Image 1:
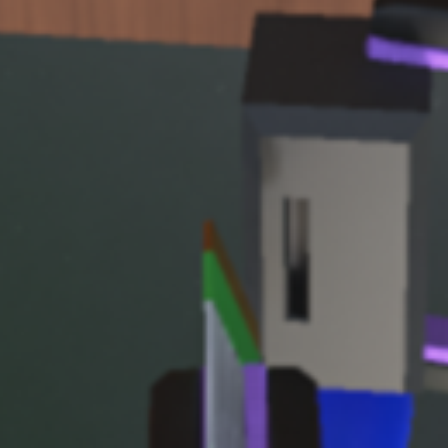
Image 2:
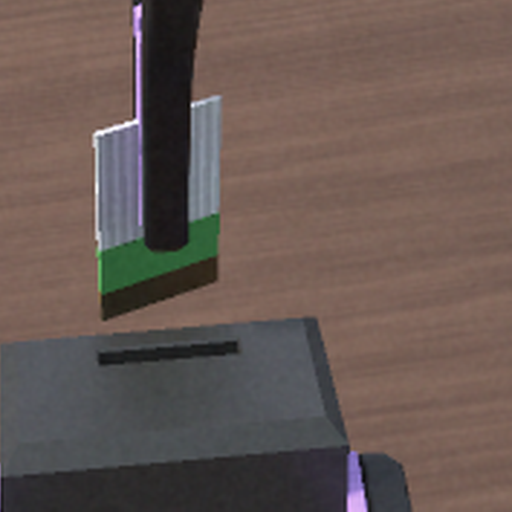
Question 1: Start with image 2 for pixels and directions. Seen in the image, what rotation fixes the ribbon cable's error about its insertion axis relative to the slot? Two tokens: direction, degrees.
clockwise 18
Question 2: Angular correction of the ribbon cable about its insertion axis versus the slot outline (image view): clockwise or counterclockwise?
clockwise
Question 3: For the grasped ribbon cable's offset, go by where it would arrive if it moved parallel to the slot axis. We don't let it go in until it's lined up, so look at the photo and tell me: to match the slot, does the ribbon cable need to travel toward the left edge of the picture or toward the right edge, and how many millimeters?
Toward the right edge, 0.9 mm
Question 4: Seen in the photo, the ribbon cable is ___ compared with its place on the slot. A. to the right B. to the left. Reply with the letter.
B
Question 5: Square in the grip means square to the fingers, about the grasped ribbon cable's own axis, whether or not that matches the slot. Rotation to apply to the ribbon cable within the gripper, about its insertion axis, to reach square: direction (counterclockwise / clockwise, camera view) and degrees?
clockwise, 18°
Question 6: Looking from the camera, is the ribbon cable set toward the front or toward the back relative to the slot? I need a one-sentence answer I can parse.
It is set toward the back.
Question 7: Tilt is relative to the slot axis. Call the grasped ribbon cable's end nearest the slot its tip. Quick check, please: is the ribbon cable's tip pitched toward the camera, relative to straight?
No
